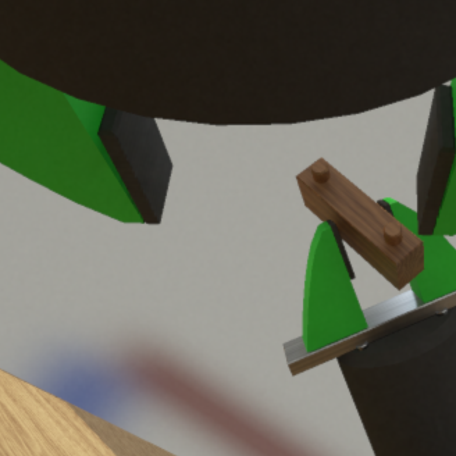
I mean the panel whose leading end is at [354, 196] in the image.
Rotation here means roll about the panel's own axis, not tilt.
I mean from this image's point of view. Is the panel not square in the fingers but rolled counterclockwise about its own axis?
Yes

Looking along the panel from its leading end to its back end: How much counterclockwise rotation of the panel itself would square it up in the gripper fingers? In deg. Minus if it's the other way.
-20

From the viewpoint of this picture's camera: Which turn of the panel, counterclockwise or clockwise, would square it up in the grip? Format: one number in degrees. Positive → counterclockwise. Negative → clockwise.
-20

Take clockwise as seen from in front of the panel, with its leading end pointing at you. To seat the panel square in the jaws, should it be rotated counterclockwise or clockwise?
Clockwise
